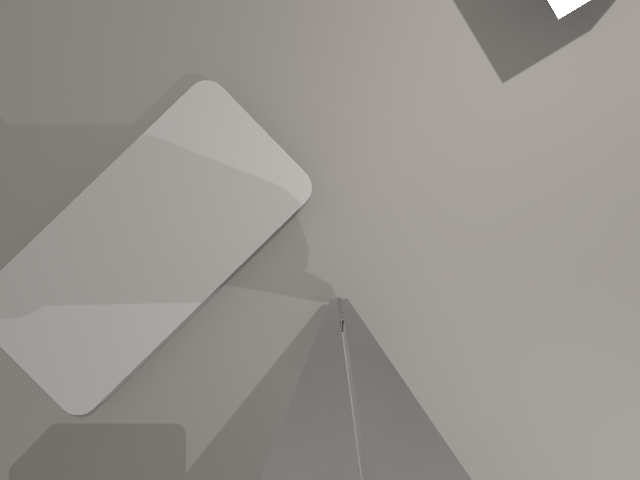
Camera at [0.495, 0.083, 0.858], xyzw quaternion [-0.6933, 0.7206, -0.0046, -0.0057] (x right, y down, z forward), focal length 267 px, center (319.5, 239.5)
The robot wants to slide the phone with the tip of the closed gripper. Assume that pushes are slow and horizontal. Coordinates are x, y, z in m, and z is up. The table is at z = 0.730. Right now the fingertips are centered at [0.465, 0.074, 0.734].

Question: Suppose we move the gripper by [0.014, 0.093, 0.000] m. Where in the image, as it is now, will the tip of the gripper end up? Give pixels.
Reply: [134, 281]

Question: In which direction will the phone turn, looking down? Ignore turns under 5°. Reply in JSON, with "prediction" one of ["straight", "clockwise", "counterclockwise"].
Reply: {"prediction": "clockwise"}

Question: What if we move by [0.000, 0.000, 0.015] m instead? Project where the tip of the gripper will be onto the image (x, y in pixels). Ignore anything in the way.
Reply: [341, 311]

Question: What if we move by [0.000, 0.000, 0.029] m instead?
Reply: [345, 322]
